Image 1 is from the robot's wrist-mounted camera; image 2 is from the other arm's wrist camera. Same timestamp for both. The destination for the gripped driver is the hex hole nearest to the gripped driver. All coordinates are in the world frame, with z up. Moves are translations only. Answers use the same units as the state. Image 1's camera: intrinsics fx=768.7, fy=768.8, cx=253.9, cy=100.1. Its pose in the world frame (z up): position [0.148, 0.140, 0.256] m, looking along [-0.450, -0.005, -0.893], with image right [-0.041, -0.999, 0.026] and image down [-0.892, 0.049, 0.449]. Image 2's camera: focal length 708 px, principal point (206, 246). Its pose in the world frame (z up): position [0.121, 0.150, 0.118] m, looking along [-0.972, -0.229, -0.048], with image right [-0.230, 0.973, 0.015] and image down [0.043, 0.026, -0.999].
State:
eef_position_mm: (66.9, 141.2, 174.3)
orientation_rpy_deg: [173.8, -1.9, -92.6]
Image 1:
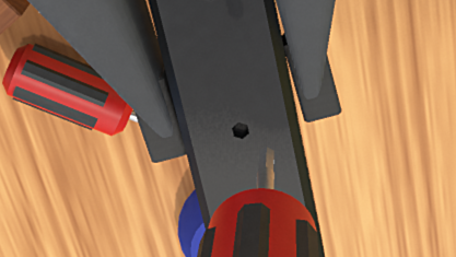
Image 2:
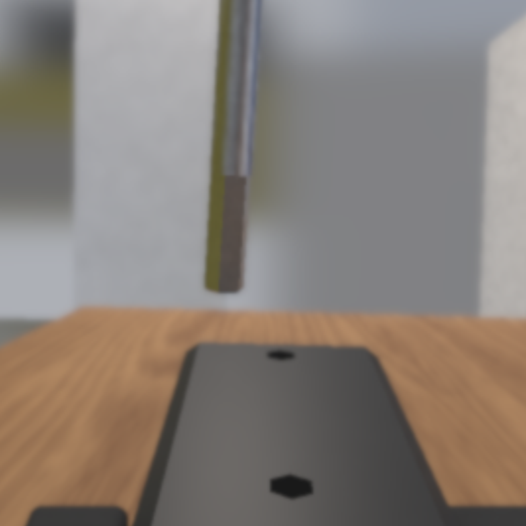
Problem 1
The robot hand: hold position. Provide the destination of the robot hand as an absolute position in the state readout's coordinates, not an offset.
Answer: (66.9, 141.2, 174.3)
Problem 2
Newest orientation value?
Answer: [173.8, -1.9, -92.6]
